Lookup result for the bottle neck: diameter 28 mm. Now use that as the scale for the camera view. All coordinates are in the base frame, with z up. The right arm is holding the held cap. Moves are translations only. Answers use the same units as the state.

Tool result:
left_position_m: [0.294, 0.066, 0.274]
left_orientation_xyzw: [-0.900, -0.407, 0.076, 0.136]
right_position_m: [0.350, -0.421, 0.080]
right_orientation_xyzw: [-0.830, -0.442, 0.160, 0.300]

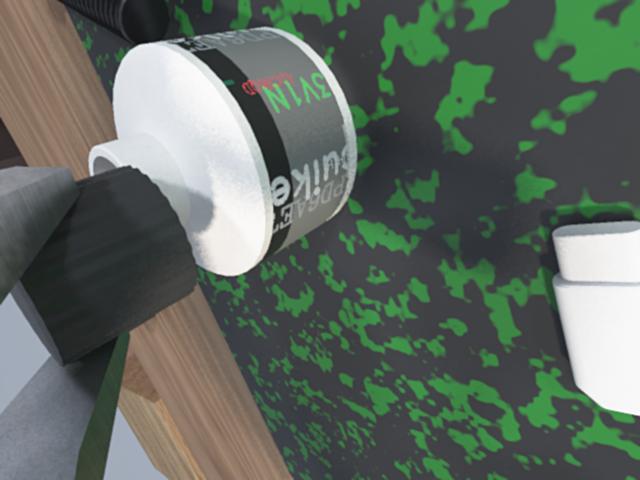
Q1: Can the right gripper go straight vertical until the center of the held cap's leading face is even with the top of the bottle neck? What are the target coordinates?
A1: [0.350, -0.421, 0.077]
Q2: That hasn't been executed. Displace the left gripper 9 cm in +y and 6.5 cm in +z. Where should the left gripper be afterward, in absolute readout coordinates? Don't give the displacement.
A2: [0.294, 0.156, 0.339]
